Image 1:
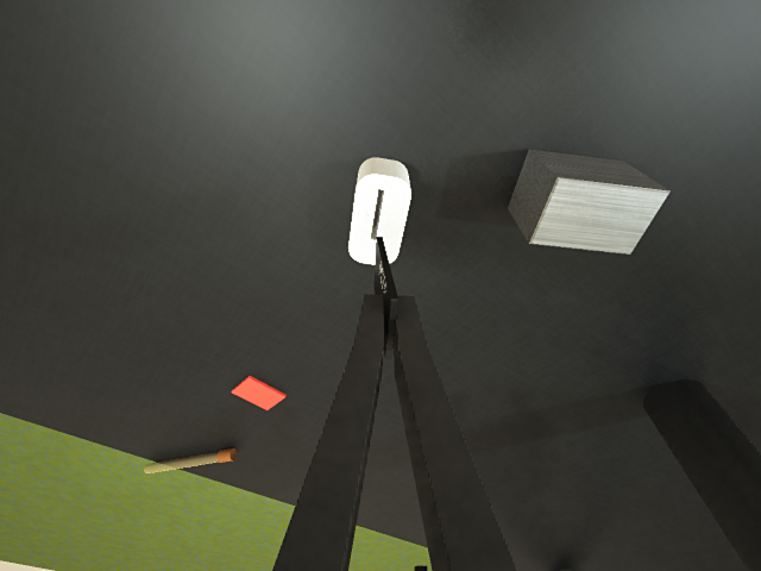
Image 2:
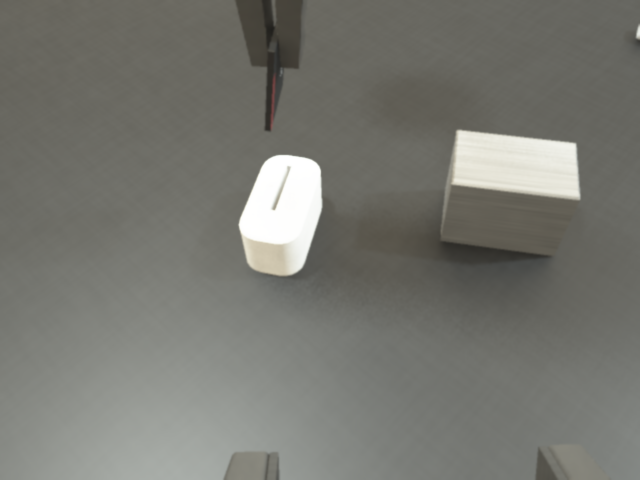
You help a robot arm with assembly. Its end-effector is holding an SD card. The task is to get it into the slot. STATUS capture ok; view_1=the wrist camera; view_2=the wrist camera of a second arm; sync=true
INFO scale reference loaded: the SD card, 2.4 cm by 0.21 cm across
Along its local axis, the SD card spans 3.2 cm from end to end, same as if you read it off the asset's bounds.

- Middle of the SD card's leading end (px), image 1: x=377, y=266
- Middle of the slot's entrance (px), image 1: x=377, y=215
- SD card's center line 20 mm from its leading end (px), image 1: x=385, y=303
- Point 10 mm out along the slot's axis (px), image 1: x=376, y=226
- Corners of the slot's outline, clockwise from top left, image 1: x=378, y=189, x=384, y=190, x=375, y=240, x=370, y=239
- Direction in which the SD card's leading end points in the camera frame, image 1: [-0.13, -0.62, 0.77]
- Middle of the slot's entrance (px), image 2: x=281, y=187
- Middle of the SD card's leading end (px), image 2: x=274, y=107
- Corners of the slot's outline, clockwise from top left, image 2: x=286, y=164, x=292, y=165, x=275, y=211, x=268, y=210
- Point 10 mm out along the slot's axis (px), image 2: x=278, y=169
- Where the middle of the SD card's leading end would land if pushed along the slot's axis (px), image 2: x=283, y=186
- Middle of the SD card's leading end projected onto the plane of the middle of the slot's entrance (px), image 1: x=379, y=214

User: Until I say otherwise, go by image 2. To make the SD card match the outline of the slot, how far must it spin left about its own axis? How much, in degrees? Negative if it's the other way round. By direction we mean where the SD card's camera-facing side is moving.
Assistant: 6

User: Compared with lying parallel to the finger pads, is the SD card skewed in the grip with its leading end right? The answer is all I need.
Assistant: No

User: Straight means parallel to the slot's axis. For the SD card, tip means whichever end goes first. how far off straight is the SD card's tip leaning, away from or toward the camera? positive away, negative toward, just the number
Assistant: +3°

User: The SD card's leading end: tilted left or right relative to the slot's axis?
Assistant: Left

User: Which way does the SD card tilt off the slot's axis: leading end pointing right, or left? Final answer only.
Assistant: Left

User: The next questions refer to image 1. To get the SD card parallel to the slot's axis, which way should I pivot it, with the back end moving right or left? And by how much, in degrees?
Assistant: 8° left

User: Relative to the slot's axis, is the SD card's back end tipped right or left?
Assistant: Right
